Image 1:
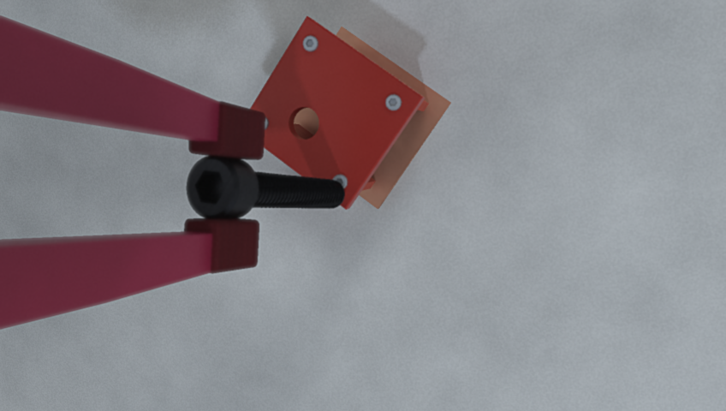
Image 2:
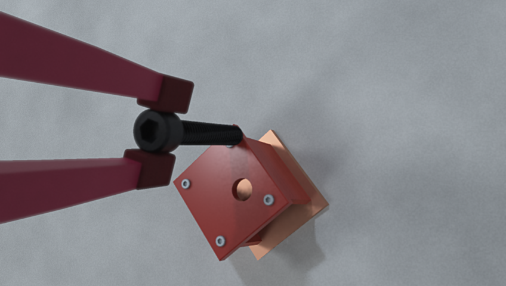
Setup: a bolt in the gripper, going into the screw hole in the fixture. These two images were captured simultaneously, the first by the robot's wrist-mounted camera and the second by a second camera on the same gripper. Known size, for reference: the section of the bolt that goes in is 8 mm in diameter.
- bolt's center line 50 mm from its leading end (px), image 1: [225, 188]
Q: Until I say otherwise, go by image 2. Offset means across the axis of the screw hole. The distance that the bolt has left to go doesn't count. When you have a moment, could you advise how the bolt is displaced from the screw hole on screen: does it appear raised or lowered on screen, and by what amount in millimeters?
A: Raised, 20.0 mm
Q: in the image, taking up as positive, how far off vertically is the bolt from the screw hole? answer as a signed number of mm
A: +20.0 mm
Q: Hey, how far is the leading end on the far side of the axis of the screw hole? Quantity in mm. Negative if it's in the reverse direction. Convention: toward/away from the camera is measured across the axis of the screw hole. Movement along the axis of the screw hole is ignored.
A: 6.7
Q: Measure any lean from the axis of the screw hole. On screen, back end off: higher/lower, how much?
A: Lower, 6°
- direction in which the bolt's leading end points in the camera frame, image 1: [0.38, 0.01, 0.92]
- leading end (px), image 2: [234, 135]
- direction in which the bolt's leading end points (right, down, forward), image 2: [0.38, 0.01, 0.92]
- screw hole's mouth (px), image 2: [241, 189]
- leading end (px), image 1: [332, 194]
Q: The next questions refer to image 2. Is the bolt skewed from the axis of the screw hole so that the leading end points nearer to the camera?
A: no
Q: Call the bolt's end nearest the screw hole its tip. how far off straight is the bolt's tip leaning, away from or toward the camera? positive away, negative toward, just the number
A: +7°
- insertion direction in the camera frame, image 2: [0.47, 0.13, 0.88]
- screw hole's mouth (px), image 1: [303, 123]
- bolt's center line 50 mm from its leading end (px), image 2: [160, 131]
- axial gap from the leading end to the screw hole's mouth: 1.8 mm
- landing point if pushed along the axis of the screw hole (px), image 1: [334, 193]
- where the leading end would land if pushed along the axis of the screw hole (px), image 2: [236, 136]
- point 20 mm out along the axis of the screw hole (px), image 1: [274, 120]
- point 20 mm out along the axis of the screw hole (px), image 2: [213, 187]
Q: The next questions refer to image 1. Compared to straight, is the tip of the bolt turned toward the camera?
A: Yes
